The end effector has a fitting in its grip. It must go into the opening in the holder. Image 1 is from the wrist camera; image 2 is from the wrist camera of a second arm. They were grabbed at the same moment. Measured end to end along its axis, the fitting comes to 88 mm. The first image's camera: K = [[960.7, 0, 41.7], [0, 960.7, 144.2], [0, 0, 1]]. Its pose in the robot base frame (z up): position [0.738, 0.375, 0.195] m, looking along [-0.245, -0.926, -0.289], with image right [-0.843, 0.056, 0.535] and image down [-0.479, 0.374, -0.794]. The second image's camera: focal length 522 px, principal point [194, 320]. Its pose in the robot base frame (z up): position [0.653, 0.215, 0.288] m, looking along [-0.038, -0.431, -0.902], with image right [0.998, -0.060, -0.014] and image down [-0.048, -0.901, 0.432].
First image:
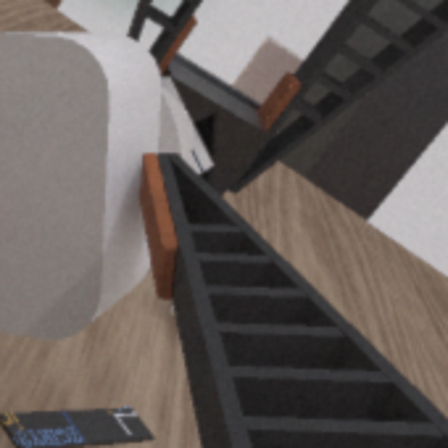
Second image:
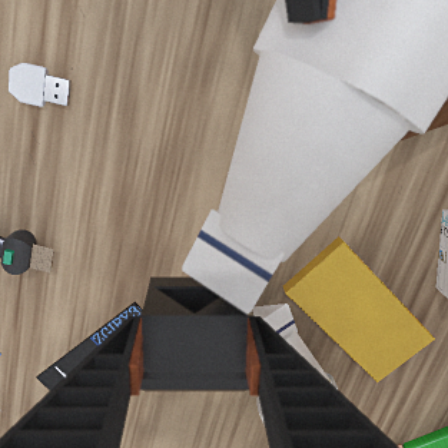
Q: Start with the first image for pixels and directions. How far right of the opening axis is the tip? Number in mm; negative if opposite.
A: -1.7

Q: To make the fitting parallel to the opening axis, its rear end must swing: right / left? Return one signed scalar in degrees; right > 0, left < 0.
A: 16

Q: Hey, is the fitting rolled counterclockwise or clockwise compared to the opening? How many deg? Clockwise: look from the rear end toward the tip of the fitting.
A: counterclockwise, 33°

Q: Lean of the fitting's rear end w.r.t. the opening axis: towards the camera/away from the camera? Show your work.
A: Tip at [167, 132]
50 mm back along its center line: [99, 158]
If it were straight, that would be at [194, 225]
The difference has a component of 79.2 px towards the camera
At about 4.58 px/mm, that's 79.2 / 4.58 = 17.3 mm
Its rear end leans asin(17.3 / 50) = 20° that way, so its tip points away from the camera
Final answer: towards

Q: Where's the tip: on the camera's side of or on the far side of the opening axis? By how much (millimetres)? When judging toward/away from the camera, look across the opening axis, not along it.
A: camera's side, 9.4 mm

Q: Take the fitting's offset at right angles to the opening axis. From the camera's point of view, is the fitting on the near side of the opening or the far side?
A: The near side.

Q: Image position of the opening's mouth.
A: [182, 158]

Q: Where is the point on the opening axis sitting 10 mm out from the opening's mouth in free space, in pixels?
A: [187, 175]

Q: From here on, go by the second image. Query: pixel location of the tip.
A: [222, 289]

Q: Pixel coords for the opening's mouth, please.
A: [194, 294]

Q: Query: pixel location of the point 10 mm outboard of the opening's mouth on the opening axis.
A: [194, 262]

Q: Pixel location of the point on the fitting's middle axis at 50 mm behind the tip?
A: [313, 126]

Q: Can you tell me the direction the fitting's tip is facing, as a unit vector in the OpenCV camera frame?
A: [-0.45, 0.82, 0.36]

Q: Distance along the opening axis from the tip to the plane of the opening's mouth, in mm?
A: 3.4 mm

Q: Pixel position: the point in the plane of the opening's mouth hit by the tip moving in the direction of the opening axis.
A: [222, 300]

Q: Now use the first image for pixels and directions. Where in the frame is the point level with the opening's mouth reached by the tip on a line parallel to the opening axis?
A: [166, 127]
